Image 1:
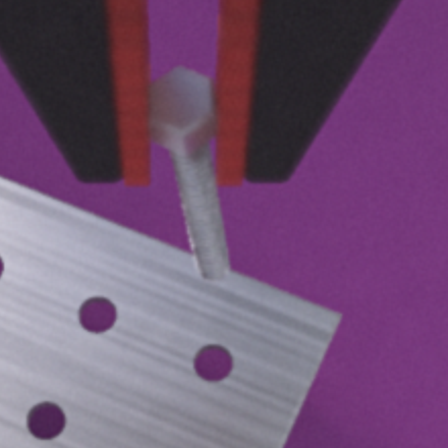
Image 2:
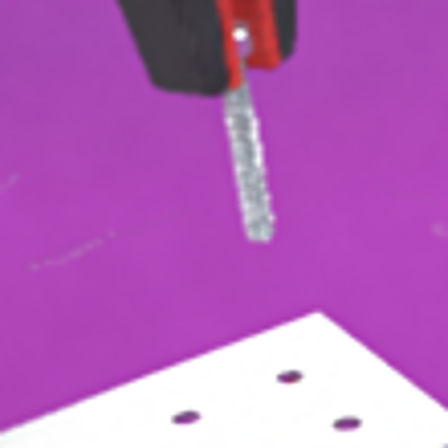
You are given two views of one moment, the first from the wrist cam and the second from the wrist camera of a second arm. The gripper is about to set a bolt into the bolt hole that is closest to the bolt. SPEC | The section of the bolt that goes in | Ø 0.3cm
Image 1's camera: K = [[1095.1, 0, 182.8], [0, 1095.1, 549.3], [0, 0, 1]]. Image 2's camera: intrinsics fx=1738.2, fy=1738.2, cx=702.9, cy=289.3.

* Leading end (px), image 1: (213, 267)
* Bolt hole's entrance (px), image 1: (213, 362)
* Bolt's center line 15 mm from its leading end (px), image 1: (197, 186)
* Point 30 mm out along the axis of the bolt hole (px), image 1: (208, 237)
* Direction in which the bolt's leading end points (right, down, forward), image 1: [0.11, 0.17, 0.98]
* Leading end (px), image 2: (260, 235)
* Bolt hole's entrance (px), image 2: (290, 376)
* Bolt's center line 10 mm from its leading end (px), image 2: (247, 161)
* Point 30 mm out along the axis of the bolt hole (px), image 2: (265, 158)
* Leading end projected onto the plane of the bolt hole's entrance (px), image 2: (276, 371)
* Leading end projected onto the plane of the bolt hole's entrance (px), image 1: (215, 343)
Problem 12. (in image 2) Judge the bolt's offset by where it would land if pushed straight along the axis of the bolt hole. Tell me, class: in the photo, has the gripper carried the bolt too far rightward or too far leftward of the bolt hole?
It has carried it too far leftward.
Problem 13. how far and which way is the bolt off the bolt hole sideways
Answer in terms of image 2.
1.5 mm left
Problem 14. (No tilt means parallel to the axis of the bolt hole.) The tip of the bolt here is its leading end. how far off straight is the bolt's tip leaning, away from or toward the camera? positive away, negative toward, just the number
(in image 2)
+3°
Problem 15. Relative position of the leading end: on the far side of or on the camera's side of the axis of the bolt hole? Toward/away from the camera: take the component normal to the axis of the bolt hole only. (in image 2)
Far side
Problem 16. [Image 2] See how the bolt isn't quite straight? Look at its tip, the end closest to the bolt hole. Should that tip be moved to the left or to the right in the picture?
Left
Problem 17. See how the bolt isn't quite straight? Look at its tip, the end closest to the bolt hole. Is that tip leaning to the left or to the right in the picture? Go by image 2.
Right
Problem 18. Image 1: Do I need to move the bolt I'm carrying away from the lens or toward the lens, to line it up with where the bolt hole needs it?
I need to move it toward the lens.
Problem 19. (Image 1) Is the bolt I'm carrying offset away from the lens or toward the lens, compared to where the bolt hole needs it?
It's offset away from the lens.
